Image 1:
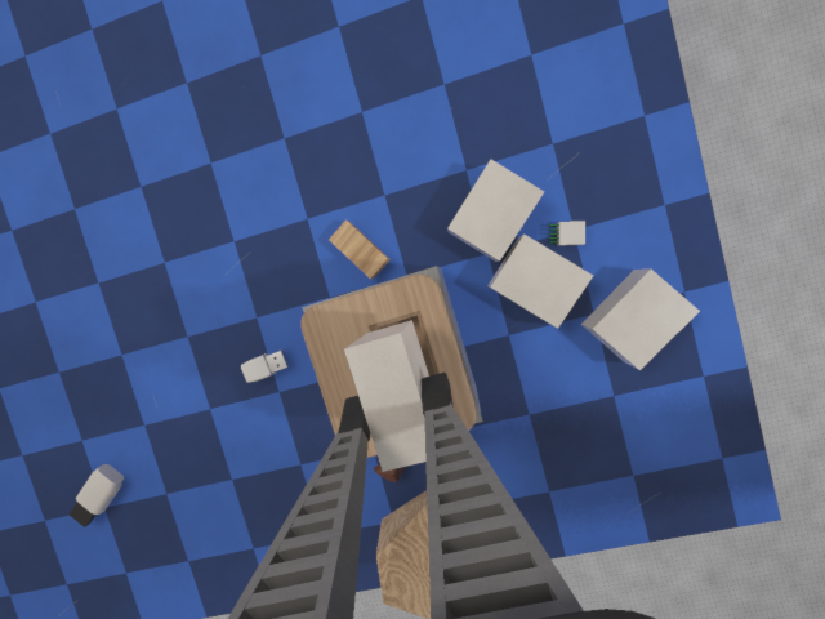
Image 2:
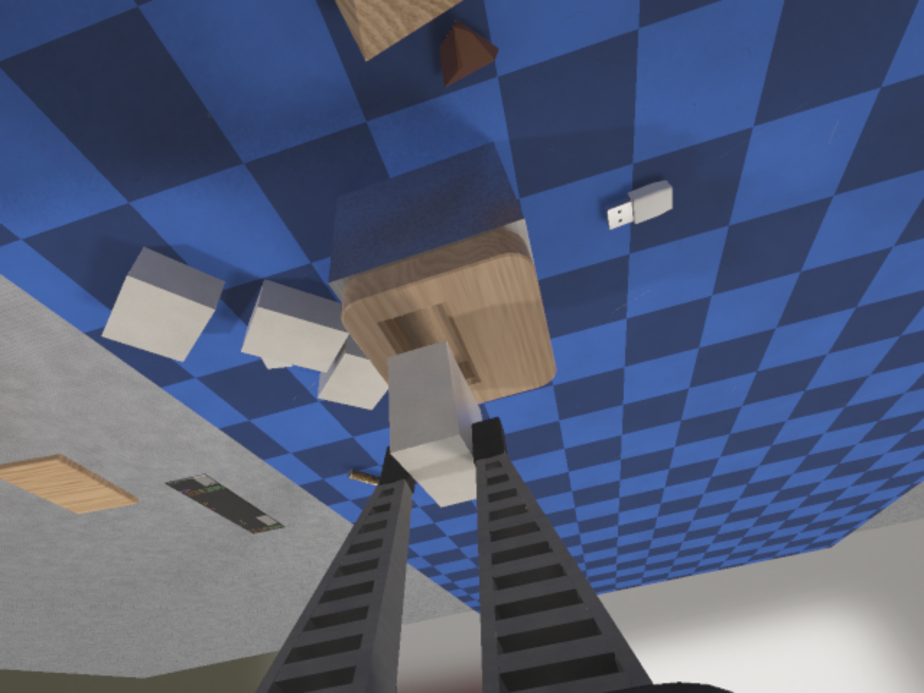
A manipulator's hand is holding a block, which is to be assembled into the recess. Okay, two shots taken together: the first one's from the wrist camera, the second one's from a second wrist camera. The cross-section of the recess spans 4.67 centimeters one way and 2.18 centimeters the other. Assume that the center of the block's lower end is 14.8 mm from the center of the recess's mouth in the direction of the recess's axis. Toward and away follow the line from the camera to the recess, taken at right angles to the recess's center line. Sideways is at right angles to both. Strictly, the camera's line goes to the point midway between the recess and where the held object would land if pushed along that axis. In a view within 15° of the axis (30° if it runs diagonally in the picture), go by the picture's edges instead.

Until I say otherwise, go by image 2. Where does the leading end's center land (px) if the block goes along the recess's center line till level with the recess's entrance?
[434, 355]
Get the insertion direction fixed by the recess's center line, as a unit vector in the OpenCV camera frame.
[-0.13, -0.74, 0.66]
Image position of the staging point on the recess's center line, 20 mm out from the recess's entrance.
[439, 396]
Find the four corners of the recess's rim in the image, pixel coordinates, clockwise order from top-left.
[384, 324], [441, 307], [475, 380], [428, 393]
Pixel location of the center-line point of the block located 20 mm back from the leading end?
[444, 432]
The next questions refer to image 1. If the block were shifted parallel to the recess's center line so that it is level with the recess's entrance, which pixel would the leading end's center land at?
[408, 368]
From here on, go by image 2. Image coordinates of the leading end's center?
[438, 385]
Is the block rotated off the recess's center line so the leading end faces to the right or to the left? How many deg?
0°
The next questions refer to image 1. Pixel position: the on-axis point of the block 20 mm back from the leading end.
[398, 390]
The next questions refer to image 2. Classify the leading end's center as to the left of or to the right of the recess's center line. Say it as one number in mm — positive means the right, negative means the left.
0.2
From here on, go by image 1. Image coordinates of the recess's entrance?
[409, 369]
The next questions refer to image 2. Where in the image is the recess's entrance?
[434, 355]
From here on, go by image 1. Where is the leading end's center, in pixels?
[404, 376]
